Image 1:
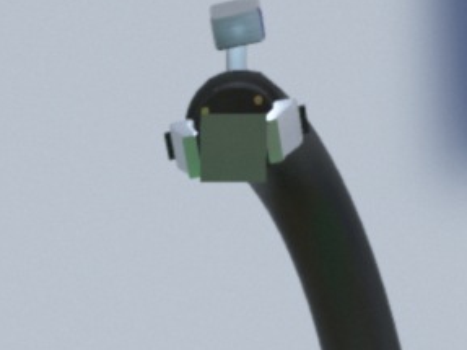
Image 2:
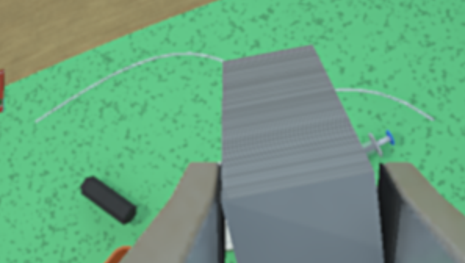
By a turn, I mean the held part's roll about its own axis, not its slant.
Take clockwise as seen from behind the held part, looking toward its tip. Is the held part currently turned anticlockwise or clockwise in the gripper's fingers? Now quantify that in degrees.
Anticlockwise, 11 deg
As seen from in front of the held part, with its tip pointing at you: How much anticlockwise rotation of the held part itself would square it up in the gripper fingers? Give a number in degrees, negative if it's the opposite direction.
11
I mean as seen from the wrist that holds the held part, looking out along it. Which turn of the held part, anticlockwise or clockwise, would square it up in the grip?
Clockwise
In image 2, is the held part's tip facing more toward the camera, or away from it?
Away
